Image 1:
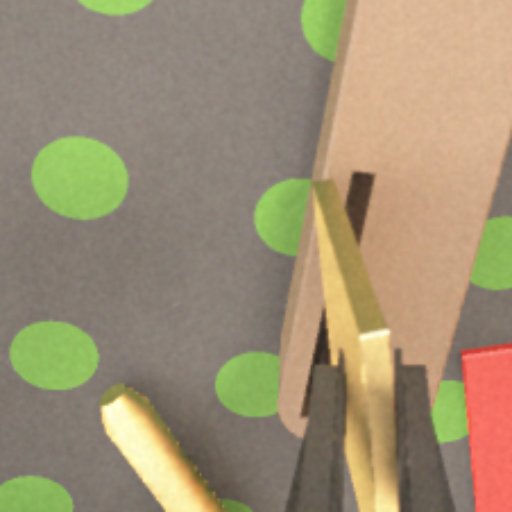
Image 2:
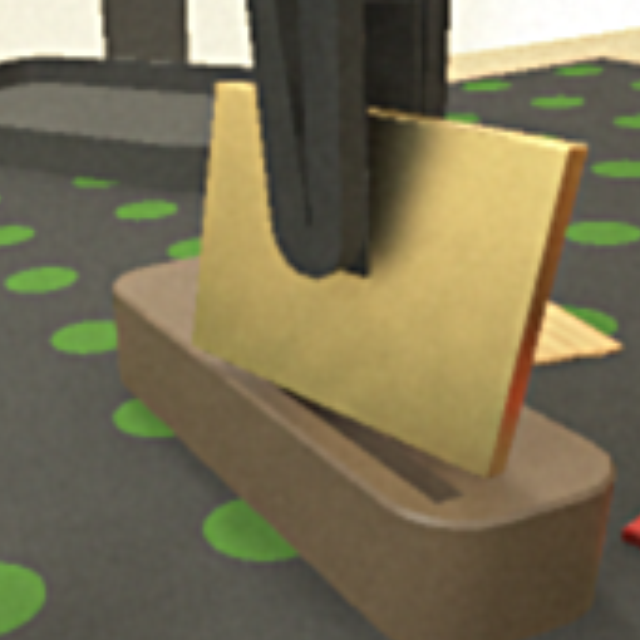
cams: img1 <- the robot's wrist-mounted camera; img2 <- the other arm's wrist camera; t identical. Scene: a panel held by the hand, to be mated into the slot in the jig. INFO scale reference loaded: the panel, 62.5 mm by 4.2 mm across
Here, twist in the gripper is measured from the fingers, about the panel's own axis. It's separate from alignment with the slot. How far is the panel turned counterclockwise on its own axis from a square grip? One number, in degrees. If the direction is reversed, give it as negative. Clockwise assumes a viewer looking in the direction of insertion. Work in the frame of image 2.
3.8
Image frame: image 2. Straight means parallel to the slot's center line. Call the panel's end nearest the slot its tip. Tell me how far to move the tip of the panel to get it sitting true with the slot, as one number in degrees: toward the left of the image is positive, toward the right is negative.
-7.7°
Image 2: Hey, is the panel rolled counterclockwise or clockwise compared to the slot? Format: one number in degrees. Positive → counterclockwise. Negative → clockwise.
15.4
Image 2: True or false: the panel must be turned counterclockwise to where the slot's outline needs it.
False
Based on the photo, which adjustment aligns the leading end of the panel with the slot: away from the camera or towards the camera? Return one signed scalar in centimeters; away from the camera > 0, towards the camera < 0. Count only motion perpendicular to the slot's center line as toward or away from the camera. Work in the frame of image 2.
0.0
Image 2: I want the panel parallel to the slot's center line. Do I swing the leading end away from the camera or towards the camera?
Away
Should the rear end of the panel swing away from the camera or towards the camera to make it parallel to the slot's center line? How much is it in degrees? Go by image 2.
Towards, 4.8°
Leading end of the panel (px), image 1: [335, 307]
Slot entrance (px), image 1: [335, 303]
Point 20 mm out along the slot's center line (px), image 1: [338, 372]
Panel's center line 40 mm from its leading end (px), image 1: [381, 470]
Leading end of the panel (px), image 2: [329, 402]
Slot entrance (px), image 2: [329, 412]
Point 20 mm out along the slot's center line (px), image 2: [331, 290]
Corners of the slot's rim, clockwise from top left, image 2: [227, 350], [250, 345], [466, 495], [436, 503]
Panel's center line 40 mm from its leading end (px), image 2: [373, 136]
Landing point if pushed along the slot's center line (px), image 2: [328, 412]
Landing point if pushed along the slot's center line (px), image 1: [335, 302]
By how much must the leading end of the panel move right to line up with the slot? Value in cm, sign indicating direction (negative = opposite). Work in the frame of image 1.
0.0
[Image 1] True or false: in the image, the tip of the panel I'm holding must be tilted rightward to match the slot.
True
